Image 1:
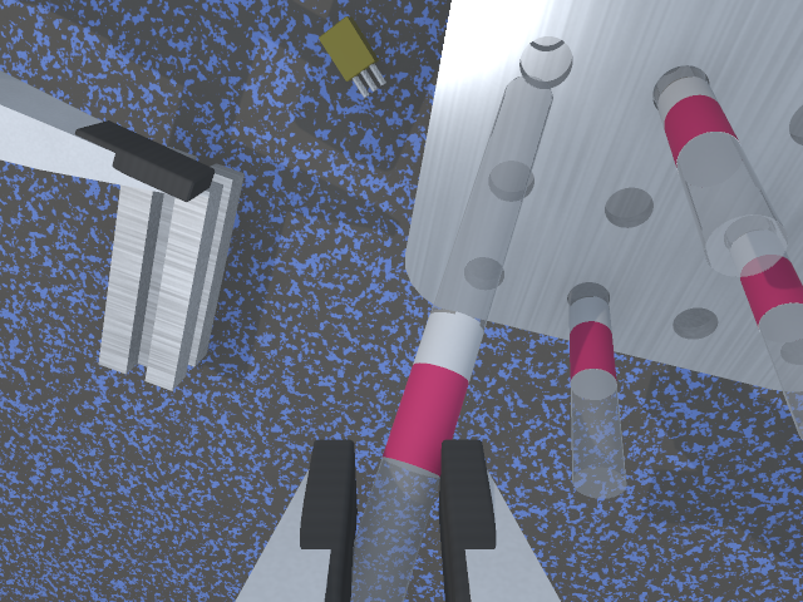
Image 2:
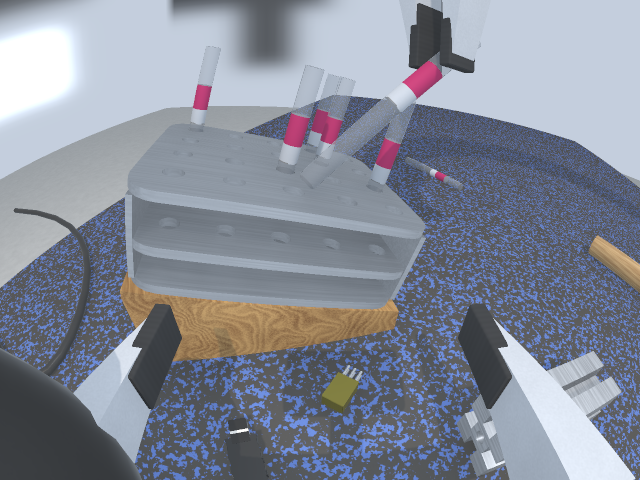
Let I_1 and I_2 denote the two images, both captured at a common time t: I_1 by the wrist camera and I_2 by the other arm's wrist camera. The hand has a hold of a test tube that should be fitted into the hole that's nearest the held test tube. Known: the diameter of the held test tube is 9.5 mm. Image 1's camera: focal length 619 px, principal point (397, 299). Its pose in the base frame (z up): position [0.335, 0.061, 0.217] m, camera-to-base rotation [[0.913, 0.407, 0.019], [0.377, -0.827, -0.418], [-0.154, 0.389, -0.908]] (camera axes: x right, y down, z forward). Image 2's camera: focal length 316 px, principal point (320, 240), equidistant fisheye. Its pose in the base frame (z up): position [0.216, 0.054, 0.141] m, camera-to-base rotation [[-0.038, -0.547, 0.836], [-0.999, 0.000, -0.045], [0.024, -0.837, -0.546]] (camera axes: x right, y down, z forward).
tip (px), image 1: (529, 91)
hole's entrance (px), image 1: (546, 63)
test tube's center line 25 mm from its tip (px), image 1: (496, 197)
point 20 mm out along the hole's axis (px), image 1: (544, 100)
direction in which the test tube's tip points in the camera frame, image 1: [0.32, -0.89, 0.34]
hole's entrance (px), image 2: (293, 190)
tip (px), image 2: (306, 181)
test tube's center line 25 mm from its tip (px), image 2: (348, 143)
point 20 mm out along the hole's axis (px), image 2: (305, 149)
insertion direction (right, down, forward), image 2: [-0.29, 0.84, 0.47]
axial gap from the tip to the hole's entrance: 6.0 mm
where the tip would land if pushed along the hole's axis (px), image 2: (303, 194)
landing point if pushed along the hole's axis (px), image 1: (531, 81)
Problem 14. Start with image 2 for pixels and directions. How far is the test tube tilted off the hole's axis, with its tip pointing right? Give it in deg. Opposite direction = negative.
-30
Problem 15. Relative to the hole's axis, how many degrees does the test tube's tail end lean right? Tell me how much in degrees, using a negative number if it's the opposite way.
30
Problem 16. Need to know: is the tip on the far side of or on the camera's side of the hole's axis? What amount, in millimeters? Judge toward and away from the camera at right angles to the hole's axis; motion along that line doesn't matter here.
0.7 mm to the camera's side
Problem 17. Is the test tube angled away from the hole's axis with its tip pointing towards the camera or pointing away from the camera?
towards
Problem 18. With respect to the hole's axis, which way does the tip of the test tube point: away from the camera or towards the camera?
towards
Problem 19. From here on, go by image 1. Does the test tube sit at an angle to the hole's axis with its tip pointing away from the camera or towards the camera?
towards
